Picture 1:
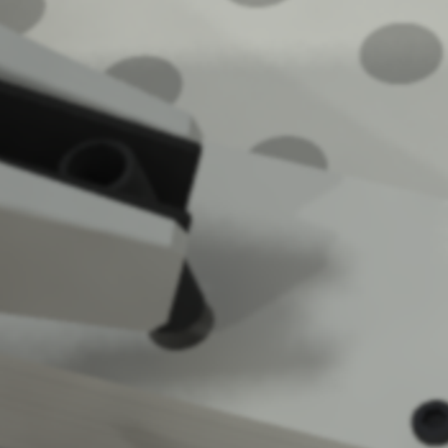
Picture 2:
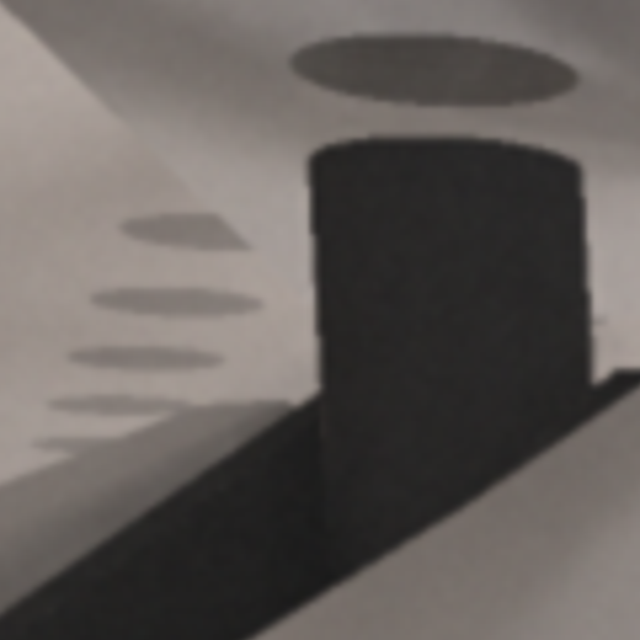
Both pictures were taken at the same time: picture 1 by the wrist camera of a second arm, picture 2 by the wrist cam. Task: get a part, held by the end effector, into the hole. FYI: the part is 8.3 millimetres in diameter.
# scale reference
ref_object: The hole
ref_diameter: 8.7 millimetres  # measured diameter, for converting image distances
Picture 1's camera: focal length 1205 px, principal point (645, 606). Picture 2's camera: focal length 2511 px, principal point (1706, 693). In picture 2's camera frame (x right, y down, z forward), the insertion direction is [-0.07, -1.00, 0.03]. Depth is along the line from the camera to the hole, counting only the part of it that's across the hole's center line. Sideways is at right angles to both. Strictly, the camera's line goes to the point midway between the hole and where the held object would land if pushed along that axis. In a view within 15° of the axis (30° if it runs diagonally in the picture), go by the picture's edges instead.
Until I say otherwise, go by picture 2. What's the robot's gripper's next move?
It's lined up and straight, so slide it straight in.
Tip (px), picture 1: (172, 306)
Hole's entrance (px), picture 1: (180, 322)
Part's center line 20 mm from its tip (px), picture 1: (113, 196)
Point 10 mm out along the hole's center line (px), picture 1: (153, 273)
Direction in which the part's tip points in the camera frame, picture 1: [-0.03, 0.39, 0.92]
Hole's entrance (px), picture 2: (437, 72)
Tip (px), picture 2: (448, 167)
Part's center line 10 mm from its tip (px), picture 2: (464, 463)
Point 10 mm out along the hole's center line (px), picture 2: (454, 368)
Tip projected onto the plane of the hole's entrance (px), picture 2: (443, 72)
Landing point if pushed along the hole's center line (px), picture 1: (180, 321)
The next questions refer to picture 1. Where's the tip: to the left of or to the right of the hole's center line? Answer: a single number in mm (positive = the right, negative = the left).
0.1
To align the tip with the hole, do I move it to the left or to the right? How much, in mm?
Left, 0.1 mm
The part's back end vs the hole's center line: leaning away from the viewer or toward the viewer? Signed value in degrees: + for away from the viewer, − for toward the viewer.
0
